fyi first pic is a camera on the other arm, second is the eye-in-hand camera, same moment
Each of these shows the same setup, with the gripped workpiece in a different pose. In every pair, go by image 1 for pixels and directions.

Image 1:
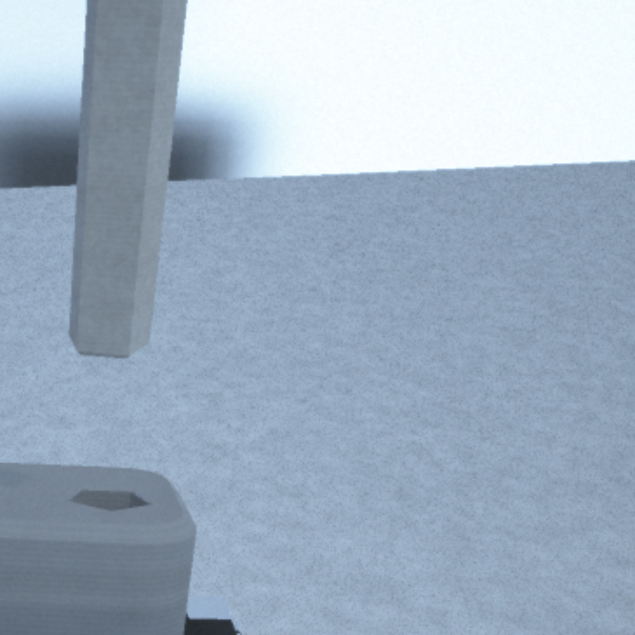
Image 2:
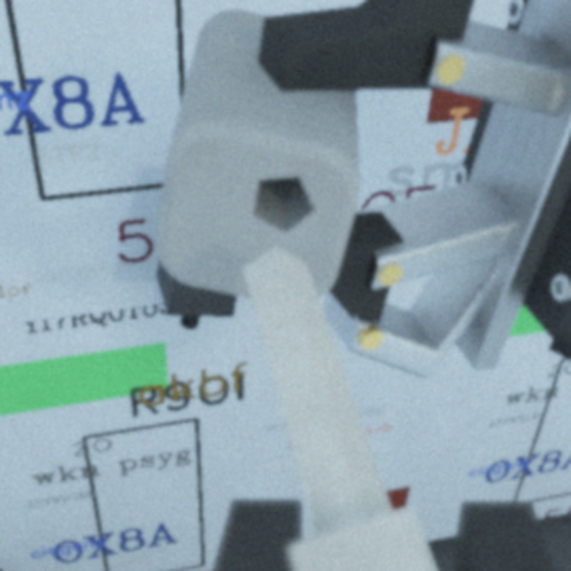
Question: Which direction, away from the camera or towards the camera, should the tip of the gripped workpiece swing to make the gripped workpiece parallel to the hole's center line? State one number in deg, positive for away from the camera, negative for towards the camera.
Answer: -13
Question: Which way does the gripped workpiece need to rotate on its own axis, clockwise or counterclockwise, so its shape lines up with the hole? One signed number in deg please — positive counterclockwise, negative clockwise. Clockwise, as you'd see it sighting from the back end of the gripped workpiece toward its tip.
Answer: -27
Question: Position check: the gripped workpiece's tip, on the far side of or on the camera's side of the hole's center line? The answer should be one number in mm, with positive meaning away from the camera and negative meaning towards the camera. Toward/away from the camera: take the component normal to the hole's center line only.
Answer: 0

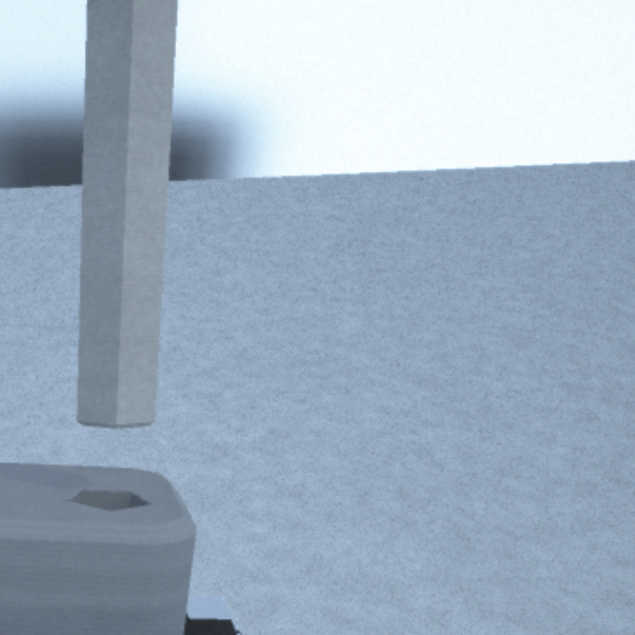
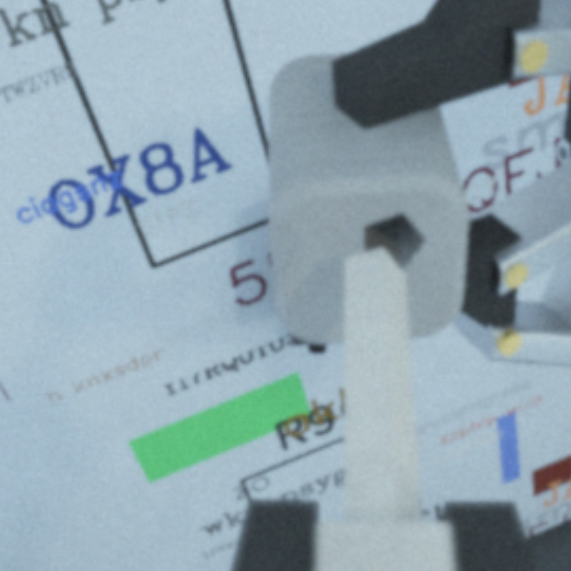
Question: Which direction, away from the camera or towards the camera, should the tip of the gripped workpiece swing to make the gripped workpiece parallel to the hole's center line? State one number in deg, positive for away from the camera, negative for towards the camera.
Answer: 3
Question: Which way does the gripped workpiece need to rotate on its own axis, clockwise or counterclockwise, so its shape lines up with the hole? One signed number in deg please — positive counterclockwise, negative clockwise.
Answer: 2
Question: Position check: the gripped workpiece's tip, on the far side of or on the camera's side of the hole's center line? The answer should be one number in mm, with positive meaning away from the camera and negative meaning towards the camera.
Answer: 3
